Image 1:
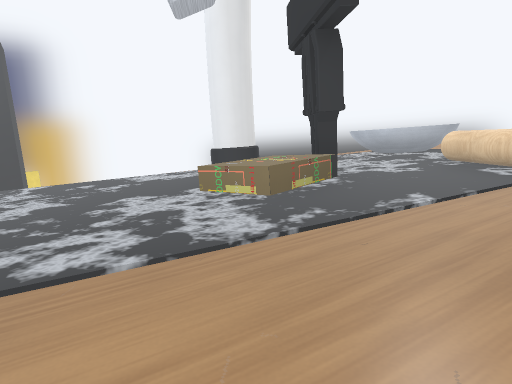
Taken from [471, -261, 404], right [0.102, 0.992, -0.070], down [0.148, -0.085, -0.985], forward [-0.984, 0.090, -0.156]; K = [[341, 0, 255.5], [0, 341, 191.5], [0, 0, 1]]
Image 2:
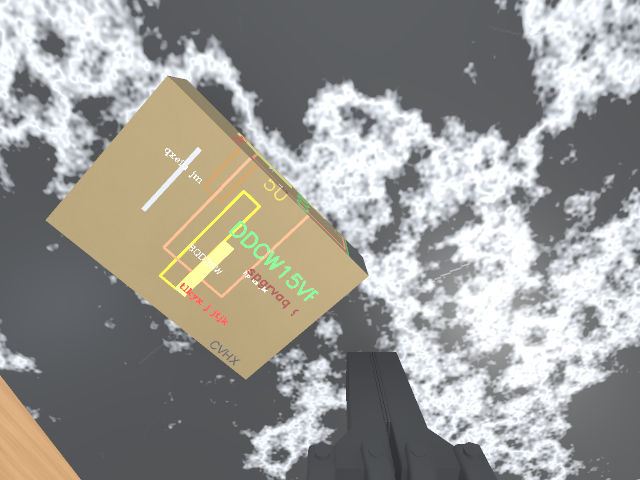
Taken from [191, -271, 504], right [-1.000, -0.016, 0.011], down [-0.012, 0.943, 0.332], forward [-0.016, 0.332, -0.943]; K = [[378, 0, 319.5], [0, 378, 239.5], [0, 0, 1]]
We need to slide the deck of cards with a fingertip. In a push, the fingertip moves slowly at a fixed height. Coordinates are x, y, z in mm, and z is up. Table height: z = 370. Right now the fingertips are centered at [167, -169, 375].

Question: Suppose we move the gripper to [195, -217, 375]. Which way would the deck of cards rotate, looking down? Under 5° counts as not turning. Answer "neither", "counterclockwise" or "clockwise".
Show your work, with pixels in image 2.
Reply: The push goes from [370, 369] to [304, 261].
In image 2, it goes mostly up.
The center of mass is at [218, 240]. Projected to the push's height, it's at [221, 236].
The push's line passes right of the center of mass.
Pushing up, right of the center of mass, turns it counterclockwise.
Answer: counterclockwise
